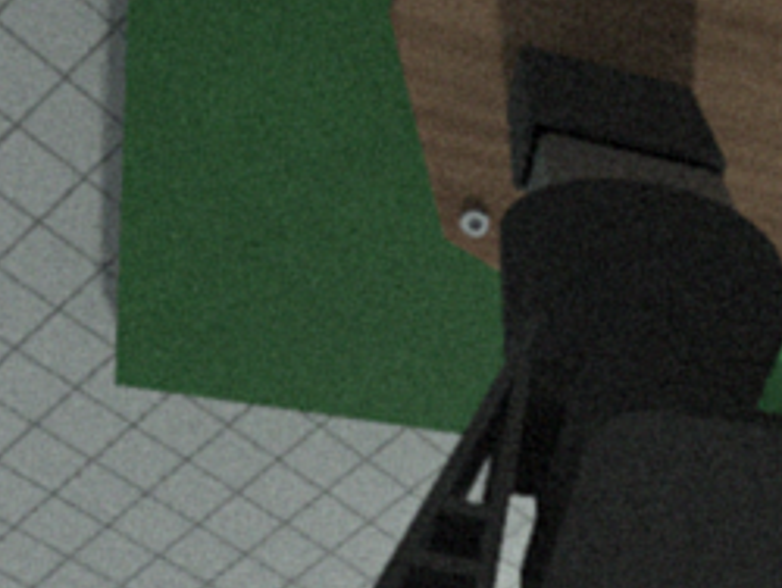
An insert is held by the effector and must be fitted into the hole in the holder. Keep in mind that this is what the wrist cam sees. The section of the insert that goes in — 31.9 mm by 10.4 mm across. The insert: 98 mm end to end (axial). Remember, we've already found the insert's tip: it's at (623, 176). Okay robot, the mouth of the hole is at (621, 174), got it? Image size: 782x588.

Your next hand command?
It's lined up and straight, so guide it straight in.
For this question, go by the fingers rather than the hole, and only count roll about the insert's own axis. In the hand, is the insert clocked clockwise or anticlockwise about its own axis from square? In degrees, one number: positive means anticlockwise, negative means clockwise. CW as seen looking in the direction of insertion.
1
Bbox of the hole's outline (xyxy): [519, 121, 720, 223]
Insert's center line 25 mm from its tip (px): (641, 242)
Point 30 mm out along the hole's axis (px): (643, 255)
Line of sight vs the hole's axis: 24°
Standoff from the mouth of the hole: 0.2 mm
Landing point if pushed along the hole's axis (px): (623, 175)
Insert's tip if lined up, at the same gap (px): (621, 175)
